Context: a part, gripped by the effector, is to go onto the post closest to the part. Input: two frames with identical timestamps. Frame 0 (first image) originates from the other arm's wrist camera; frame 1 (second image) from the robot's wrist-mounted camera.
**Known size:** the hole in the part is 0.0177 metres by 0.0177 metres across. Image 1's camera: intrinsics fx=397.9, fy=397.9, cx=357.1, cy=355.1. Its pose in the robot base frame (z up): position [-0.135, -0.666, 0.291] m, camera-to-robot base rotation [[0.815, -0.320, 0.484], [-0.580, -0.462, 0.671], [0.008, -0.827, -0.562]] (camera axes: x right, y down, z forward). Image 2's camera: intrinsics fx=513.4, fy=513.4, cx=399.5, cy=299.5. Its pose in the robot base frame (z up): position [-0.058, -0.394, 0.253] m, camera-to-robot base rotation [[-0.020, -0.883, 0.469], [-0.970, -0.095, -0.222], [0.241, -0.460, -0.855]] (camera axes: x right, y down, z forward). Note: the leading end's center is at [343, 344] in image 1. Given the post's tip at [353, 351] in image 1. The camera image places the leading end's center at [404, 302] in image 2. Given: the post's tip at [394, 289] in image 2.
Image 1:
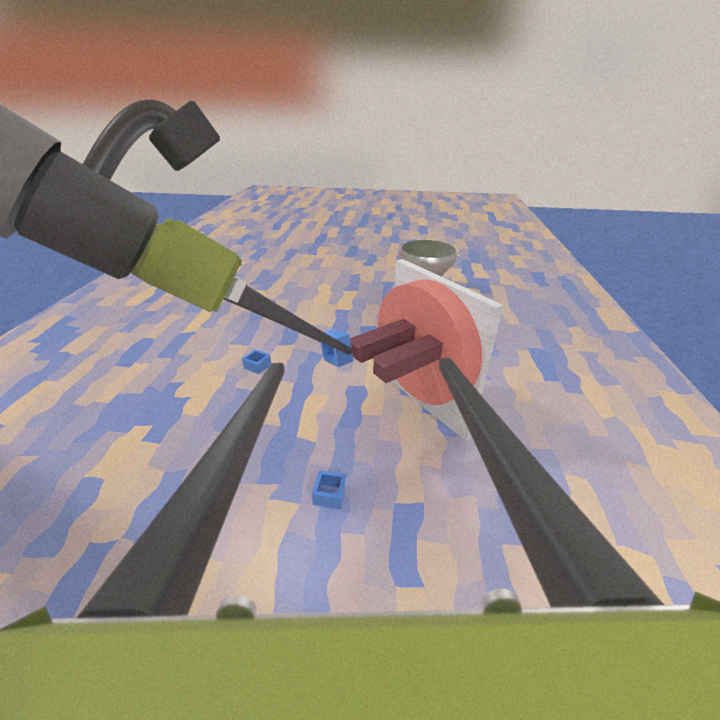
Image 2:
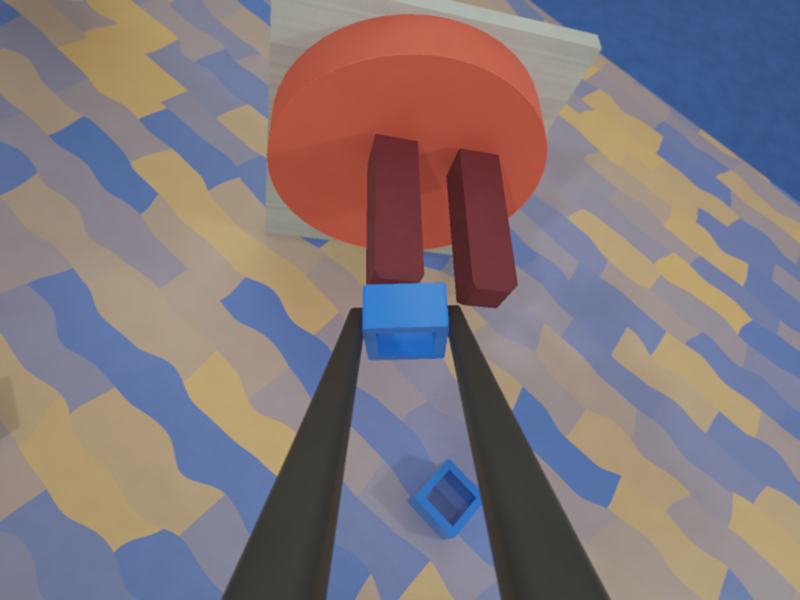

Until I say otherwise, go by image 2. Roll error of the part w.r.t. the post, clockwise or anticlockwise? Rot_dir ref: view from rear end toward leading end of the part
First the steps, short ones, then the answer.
Across its leading end, its midline runs from [365, 303] to [443, 301]
Matched to the post, that would run from [366, 298] to [442, 306]
So it's rolled about 15° anticlockwise
=> Anticlockwise

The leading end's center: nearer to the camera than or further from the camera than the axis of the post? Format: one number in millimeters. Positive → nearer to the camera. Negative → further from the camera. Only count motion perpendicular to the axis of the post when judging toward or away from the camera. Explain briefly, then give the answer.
Image 2: leading end at [404, 302], post at [394, 289]
Image 1: leading end at [343, 344], post at [353, 351]
Let g be the gap along the axis, d the offset away from image 2's camera, and s the offset to the right in image 2
s ≈ 3.4 mm
In image 2 it looks 4.3 mm out along the axis: 0.87 g + 0.49 d - 0.01 s = 4.3
In image 1 it looks -8.3 mm across the axis (down is positive): 0.91 d + 0.42 s = -8.3
Solving: g = 11.0 mm, d = -10.7 mm
=> 10.7

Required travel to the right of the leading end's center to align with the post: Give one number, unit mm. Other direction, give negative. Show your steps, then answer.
Leading end at [404, 302], post at [394, 289]
Gap along the axis ≈ 10.9 mm
Pushed straight on, it lands at [403, 273]
Its miss has a component of 10.1 px to the right
Scale that way ≈ 2.95 px/mm
Offset = 10.1 / 2.95 = 3.4 mm
=> -3.4

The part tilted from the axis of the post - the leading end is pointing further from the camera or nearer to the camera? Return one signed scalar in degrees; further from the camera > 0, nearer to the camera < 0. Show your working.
If it were straight, the part would be seen about 62° from end-on
It's seen about 62° from end-on
Its rear end leans 62 - 62 = 0°
=> 0

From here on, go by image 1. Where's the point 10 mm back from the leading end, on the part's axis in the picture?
[333, 348]

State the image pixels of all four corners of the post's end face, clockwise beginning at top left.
[349, 341], [358, 348], [357, 361], [349, 354]

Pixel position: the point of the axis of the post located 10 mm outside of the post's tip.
[343, 355]

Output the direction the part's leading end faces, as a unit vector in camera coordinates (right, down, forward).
[0.81, -0.32, 0.48]

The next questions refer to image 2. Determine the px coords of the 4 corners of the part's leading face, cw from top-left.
[362, 284], [446, 281], [441, 318], [368, 320]

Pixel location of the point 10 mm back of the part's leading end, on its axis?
[405, 331]

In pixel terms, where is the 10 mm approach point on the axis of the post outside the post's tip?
[394, 315]

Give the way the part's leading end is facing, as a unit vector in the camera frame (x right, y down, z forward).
[-0.02, -0.88, 0.47]

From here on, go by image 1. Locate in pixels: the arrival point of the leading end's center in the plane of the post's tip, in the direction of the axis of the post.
[354, 340]

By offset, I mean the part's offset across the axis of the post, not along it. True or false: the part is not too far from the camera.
True

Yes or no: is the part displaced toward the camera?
Yes
